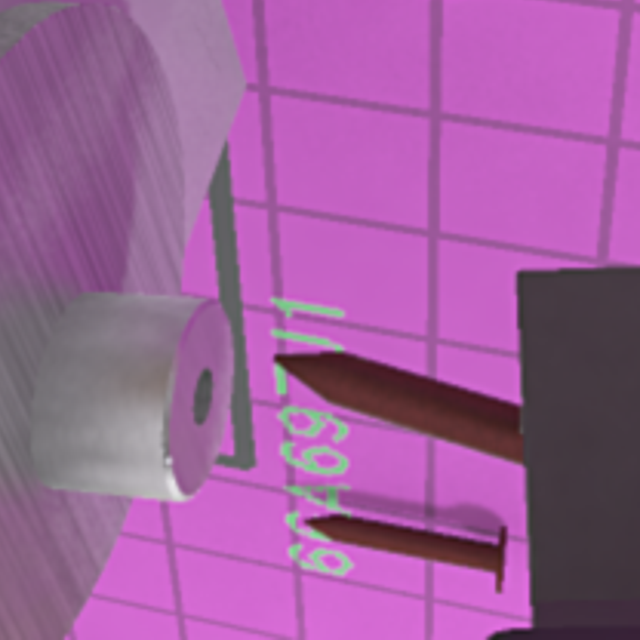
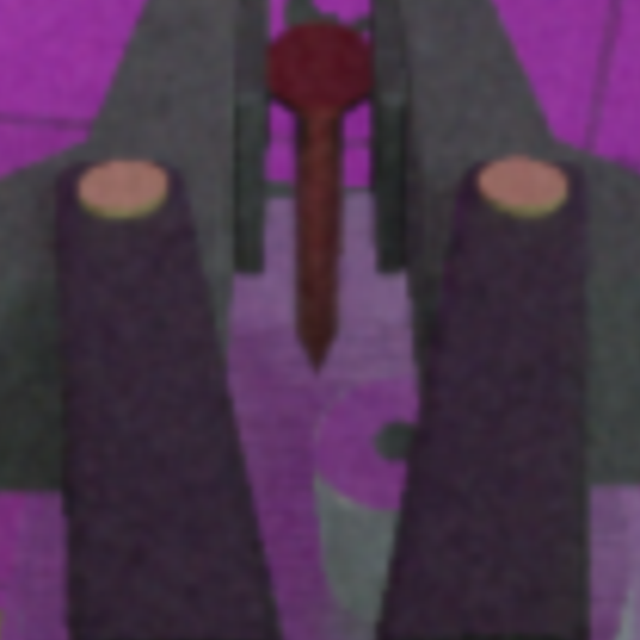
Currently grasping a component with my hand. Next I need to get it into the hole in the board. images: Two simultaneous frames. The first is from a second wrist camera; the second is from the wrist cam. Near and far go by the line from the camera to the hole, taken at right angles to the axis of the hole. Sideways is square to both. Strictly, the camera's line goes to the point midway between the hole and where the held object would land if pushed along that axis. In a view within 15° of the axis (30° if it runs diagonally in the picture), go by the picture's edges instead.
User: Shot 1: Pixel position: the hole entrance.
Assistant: [203, 396]

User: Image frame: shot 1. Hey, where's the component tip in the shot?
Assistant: [274, 357]

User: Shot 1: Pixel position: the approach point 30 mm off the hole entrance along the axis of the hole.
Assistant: [567, 425]

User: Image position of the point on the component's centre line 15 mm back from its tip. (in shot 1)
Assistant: [454, 414]

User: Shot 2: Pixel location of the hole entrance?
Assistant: [398, 441]

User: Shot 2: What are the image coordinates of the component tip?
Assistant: [316, 371]

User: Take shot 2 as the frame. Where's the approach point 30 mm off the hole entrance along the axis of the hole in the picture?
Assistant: [370, 118]

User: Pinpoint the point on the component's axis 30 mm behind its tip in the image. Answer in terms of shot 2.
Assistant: [319, 79]

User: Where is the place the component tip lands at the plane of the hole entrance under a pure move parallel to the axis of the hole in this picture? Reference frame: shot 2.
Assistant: [325, 446]

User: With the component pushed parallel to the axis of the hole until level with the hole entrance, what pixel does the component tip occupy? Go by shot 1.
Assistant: [186, 351]

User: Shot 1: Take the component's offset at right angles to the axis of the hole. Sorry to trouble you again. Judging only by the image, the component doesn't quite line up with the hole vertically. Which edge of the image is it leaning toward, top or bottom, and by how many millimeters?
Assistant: Top, 2.9 mm

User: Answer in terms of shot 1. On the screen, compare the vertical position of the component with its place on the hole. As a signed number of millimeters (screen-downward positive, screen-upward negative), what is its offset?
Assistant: -2.9 mm

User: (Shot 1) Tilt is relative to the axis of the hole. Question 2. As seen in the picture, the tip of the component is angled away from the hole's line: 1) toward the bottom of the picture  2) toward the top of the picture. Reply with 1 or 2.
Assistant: 2

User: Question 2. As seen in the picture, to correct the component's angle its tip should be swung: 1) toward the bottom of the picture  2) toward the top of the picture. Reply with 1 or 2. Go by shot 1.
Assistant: 1

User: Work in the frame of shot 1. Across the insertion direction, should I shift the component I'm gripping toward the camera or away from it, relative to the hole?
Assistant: I should shift it away from the camera.

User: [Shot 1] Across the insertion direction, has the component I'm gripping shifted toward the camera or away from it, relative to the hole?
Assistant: It has shifted toward the camera.
